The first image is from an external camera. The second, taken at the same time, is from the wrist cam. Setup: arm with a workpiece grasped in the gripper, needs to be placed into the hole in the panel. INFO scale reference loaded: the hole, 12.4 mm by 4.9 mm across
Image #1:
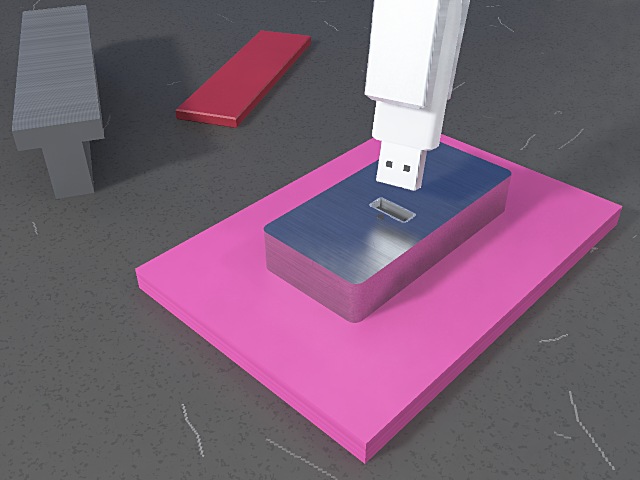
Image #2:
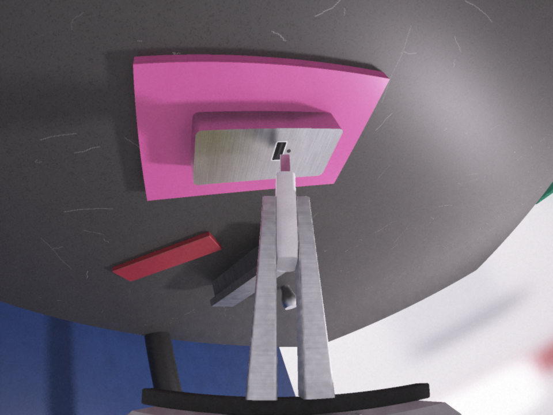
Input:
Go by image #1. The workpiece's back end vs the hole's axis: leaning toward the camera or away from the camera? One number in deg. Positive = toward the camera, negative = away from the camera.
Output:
-16.2
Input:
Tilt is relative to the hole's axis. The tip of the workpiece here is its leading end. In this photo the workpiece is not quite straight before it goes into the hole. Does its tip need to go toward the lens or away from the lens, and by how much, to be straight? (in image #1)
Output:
Away from the lens, 16.2°
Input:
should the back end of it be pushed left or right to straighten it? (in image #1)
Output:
left
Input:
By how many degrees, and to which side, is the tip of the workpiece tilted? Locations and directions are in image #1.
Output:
4.5° to the left
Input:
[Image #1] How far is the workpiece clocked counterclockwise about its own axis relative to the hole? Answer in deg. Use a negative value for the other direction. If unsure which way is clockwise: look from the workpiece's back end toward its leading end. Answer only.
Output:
+12.6
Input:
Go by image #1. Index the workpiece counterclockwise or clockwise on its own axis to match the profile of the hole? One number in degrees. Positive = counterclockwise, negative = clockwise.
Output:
-12.6
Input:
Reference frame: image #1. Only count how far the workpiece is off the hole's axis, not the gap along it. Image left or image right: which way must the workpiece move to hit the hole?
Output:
Image left
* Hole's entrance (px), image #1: (392, 209)
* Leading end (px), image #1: (398, 184)
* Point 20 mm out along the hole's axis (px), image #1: (396, 148)
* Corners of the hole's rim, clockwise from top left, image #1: (370, 205), (381, 198), (414, 214), (404, 222)
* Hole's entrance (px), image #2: (279, 151)
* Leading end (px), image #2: (284, 162)
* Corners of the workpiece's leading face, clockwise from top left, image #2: (280, 153), (289, 154), (288, 170), (279, 170)
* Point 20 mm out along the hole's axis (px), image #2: (291, 181)
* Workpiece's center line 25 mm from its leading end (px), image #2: (285, 207)
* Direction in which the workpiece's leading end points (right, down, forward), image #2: [-0.01, -0.85, 0.53]
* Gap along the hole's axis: 8.9 mm
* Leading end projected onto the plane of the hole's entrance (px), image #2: (278, 149)
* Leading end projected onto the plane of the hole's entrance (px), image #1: (396, 210)
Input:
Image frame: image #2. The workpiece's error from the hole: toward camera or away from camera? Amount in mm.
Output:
Toward camera, 1.2 mm.
